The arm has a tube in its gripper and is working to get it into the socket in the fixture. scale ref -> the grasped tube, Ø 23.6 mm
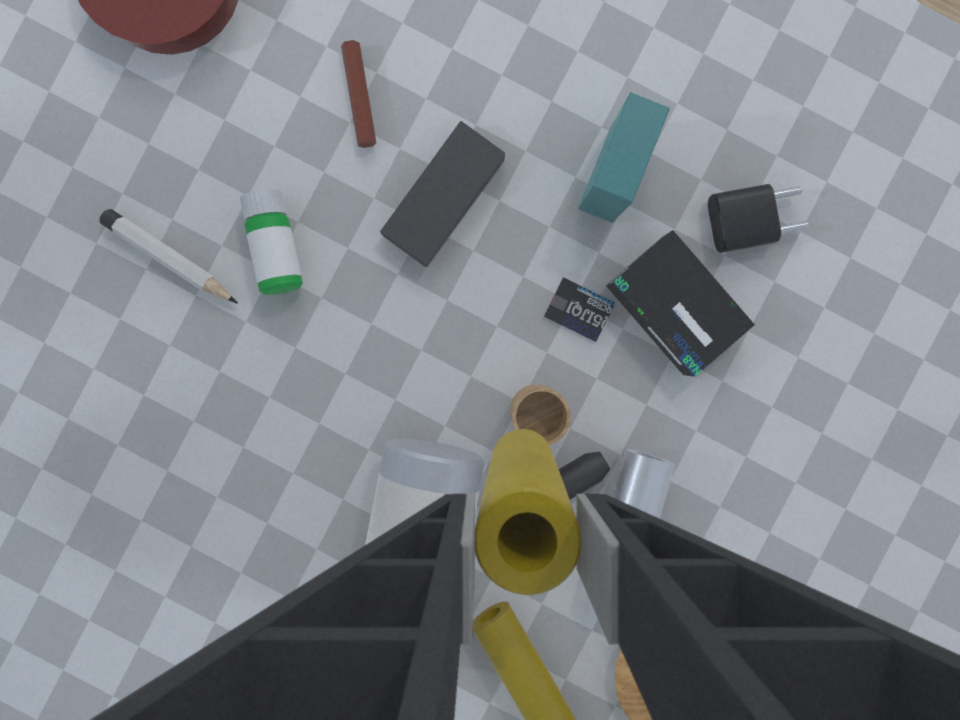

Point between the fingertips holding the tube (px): (525,531)
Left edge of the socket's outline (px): (516,416)
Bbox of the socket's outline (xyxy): [516, 391, 567, 442]
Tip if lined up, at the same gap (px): (558,435)
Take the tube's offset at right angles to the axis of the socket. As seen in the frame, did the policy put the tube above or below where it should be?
Below
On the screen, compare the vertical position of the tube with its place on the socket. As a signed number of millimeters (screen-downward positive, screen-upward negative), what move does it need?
-9 mm
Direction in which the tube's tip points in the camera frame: [0.05, 0.00, 1.00]
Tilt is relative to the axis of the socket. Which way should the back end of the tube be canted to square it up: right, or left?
It should be canted right.
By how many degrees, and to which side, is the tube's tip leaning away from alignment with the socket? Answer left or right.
3 degrees, right
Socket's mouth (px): (541,416)
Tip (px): (522,459)
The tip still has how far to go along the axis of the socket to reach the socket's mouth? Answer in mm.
Unclear from nearly end-on: probably 61 to 96 mm. A side view would help.
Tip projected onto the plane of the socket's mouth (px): (513,435)
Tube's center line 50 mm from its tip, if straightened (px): (531,484)
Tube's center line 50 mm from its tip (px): (523,484)
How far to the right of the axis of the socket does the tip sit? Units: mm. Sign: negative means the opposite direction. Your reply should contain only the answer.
-14
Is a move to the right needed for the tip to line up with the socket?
Yes
